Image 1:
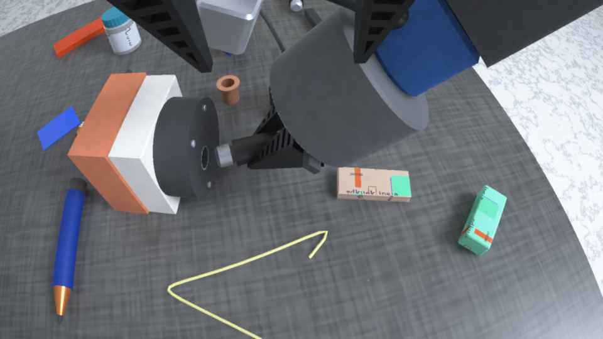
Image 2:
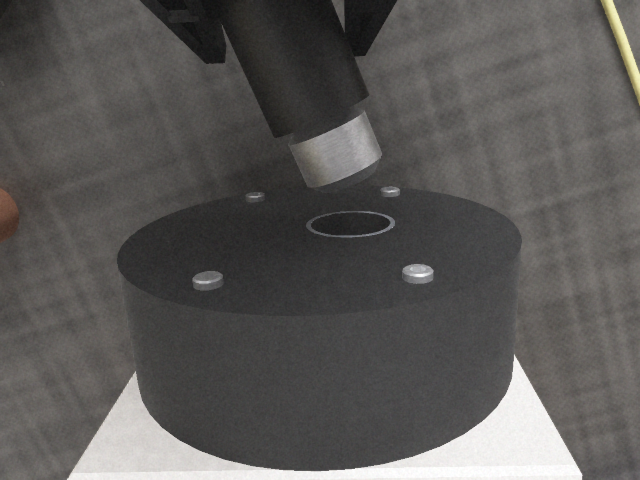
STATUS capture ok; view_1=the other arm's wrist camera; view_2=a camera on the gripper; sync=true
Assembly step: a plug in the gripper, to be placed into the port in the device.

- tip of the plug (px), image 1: (216, 157)
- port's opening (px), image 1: (204, 157)
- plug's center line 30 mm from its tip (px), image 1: (254, 148)
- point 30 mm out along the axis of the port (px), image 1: (243, 159)
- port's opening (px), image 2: (350, 223)
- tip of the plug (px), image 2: (349, 180)
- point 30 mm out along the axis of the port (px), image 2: (345, 74)
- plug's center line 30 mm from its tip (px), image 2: (286, 36)
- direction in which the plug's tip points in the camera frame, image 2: [0.40, 0.87, 0.27]
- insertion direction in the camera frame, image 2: [0.05, 0.95, 0.32]
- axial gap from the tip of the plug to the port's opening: 9 mm
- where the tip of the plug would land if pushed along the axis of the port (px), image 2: (350, 224)
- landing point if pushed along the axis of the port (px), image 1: (204, 157)
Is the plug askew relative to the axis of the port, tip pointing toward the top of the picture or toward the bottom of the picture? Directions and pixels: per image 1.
down
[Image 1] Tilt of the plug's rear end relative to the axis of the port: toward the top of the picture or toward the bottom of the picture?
up
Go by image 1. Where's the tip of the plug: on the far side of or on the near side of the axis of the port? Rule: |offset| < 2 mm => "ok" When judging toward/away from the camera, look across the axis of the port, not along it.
ok
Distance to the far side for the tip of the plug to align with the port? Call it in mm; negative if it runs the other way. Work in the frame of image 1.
1
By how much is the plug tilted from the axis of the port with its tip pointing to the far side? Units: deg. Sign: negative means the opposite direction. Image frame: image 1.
-13
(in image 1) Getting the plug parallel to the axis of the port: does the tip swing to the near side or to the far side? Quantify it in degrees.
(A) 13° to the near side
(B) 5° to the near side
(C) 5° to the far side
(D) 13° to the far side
D
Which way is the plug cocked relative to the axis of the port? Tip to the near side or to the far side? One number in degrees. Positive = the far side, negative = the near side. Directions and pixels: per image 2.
0
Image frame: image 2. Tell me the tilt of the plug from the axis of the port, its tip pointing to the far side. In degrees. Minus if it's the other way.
0
